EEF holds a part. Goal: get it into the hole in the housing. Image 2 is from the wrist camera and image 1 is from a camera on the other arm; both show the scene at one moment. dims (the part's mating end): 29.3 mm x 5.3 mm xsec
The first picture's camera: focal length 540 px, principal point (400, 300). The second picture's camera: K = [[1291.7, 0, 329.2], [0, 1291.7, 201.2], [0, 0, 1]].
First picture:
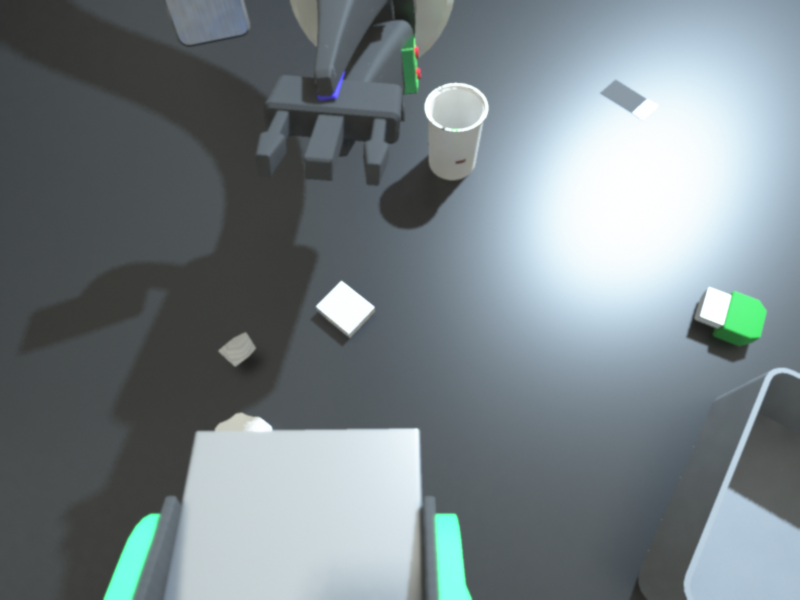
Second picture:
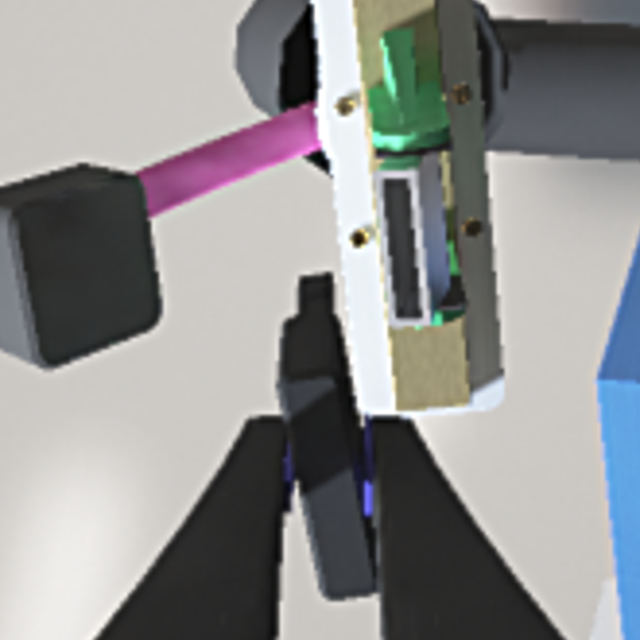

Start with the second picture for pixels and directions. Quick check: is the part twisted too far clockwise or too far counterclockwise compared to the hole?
counterclockwise
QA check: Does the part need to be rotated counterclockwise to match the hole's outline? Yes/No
No
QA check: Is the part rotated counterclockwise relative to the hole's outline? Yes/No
Yes
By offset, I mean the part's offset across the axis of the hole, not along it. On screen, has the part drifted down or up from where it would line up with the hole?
Up
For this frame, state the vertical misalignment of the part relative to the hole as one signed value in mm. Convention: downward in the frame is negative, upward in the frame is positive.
+3.3 mm
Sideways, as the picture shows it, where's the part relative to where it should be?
Too far right
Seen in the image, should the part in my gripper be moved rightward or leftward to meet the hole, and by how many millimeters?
Leftward, 1.0 mm
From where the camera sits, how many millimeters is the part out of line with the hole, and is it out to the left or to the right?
1.0 mm, to the right
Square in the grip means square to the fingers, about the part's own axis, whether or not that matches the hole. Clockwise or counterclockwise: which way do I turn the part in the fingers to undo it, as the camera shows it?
clockwise
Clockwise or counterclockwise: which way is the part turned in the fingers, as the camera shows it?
counterclockwise
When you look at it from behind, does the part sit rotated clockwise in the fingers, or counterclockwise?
counterclockwise
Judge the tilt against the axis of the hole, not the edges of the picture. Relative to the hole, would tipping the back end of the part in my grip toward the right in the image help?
No
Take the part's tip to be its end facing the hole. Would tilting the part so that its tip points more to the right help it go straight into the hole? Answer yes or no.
yes
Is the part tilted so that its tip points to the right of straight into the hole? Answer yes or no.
no
